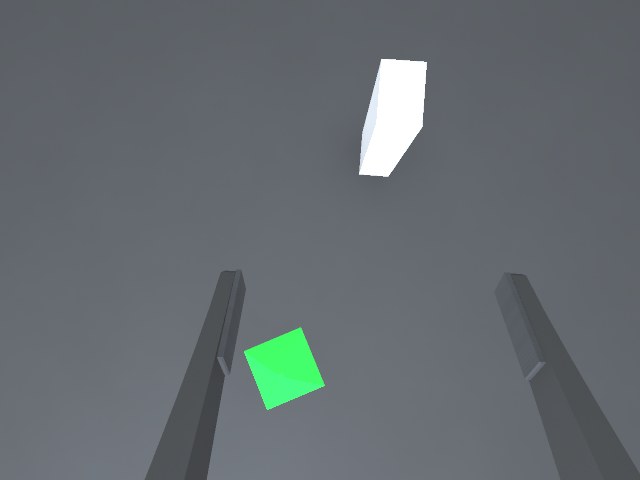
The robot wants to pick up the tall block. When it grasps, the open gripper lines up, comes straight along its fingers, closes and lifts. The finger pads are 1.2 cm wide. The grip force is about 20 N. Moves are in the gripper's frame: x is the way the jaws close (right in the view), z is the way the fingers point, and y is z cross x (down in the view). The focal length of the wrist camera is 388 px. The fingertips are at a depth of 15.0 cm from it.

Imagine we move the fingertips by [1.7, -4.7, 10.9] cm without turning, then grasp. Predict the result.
It's held firmly, and lifts cleanly.

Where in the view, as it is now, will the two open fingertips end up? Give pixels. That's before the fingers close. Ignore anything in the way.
[297, 45] and [497, 44]
